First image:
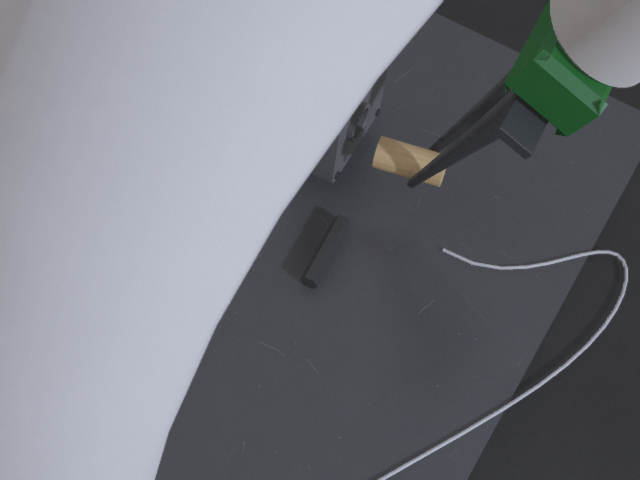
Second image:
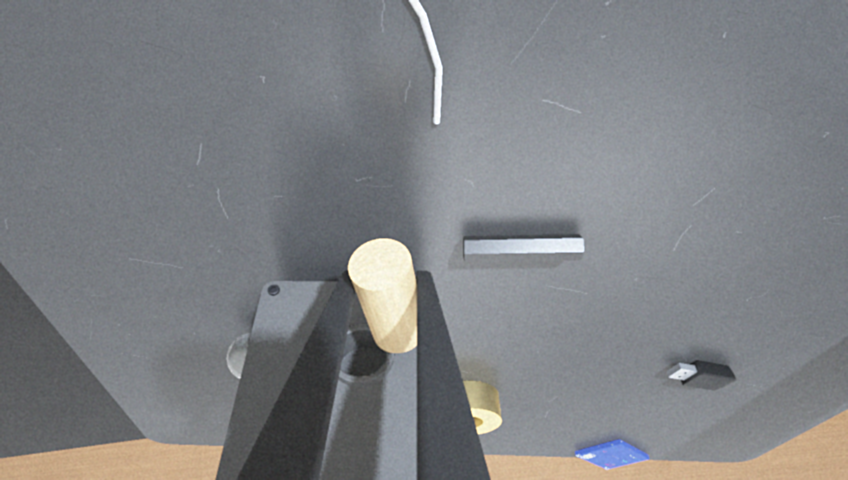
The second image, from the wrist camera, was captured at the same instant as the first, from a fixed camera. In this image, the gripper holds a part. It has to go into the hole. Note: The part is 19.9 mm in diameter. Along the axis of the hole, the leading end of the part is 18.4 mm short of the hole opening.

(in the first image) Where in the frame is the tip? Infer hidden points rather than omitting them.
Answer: [377, 151]
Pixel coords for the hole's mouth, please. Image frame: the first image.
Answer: [361, 123]
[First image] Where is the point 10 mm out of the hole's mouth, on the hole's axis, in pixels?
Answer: [375, 129]
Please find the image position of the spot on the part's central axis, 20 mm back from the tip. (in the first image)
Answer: [408, 160]
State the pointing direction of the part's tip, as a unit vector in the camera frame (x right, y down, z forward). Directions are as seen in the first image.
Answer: [-0.94, -0.30, 0.16]
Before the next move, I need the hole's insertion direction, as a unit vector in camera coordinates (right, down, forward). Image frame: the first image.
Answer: [-0.89, -0.42, 0.19]
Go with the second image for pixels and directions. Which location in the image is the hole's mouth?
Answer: [361, 351]
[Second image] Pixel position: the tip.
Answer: [398, 329]
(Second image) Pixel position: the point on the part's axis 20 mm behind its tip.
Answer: [390, 301]
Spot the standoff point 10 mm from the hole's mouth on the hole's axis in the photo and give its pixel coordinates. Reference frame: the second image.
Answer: [359, 339]
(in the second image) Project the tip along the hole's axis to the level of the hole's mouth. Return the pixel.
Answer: [399, 352]
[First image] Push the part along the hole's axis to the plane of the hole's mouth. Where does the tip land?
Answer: [350, 139]
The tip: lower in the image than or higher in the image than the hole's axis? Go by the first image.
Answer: Lower
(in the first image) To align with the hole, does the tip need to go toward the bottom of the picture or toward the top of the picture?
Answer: Up
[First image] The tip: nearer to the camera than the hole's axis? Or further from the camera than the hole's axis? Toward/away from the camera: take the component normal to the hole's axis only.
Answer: Nearer
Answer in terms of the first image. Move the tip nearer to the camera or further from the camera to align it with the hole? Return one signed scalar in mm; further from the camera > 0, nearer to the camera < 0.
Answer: 10
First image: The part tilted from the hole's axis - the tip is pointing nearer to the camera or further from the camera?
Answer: Nearer
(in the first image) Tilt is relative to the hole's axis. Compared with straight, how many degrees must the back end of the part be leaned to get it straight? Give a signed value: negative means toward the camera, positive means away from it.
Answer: -3°
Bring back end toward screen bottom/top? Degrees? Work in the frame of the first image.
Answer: Toward screen bottom, 7°
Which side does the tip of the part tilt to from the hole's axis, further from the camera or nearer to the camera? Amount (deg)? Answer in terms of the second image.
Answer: 1° further
